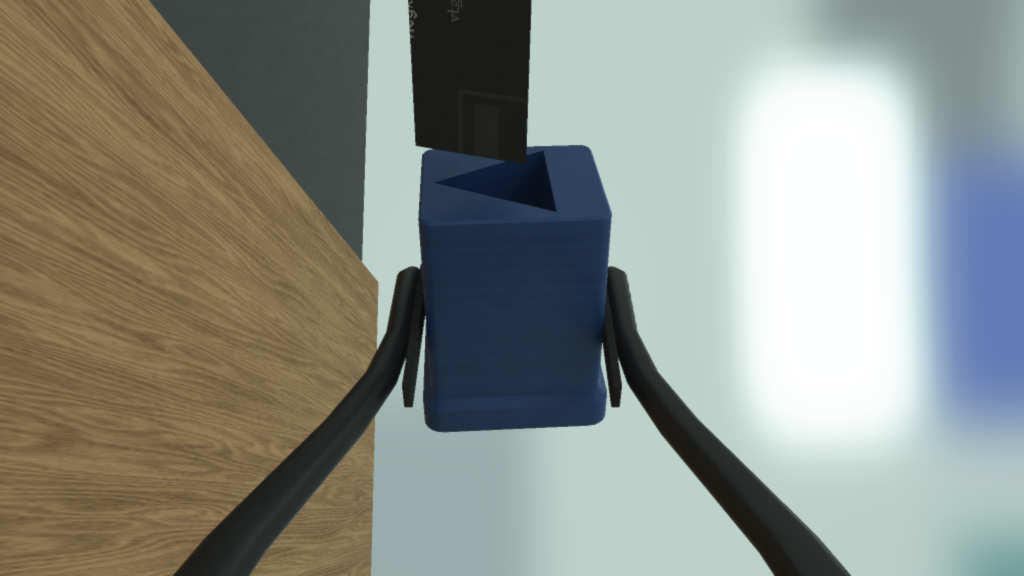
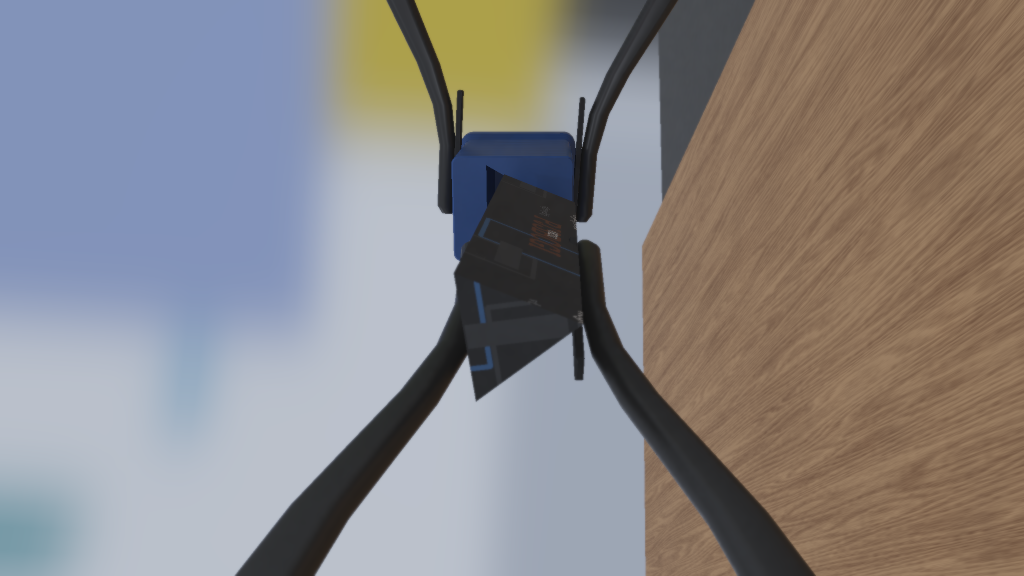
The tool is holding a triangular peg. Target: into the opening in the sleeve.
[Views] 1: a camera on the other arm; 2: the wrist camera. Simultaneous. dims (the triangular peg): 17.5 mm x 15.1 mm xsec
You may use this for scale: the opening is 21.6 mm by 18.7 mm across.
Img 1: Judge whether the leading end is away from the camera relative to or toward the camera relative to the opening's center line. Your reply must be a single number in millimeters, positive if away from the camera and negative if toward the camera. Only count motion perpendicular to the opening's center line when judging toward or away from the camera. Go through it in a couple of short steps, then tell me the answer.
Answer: Leading end at (481, 141), opening at (511, 180)
Gap along the axis ≈ 7.8 mm
Pushed straight in, it lands at (482, 186)
Its miss has a component of 6.1 px toward the camera
Scale that way ≈ 2.92 px/mm
Offset = 6.1 / 2.92 = 2.1 mm
Final answer: -2.1

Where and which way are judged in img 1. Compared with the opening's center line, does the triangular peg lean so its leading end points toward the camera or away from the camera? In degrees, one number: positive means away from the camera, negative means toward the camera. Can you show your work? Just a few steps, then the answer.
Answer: Leading end at (481, 141)
10 mm back along its center line: (481, 78)
If it were straight, that would be at (479, 77)
The difference has a component of 0.4 px toward the camera
At about 2.47 px/mm, that's 0.4 / 2.47 = 0.2 mm
Its back end leans asin(0.2 / 10) = 1° that way, so its leading end points away from the camera
Final answer: 1

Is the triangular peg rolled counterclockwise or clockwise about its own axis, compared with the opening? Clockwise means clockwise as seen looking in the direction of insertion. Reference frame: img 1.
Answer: Counterclockwise

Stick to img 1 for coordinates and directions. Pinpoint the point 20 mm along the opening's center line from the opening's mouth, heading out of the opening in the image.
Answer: (510, 57)

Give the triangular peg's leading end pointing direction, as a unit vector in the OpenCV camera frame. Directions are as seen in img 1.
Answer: [-0.02, 0.81, 0.58]

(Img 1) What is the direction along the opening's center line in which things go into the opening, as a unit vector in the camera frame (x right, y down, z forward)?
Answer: [0.00, 0.82, 0.57]

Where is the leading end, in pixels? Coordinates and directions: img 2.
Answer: (531, 208)

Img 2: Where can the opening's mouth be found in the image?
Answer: (512, 210)

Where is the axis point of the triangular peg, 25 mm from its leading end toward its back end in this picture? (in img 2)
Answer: (526, 230)

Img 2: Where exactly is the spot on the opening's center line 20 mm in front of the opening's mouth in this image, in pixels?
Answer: (509, 228)

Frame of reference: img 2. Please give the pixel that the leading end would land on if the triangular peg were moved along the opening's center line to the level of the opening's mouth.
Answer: (532, 202)

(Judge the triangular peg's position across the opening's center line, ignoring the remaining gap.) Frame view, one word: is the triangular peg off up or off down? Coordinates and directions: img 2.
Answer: up

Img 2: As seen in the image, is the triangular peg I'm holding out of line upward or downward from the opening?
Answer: upward
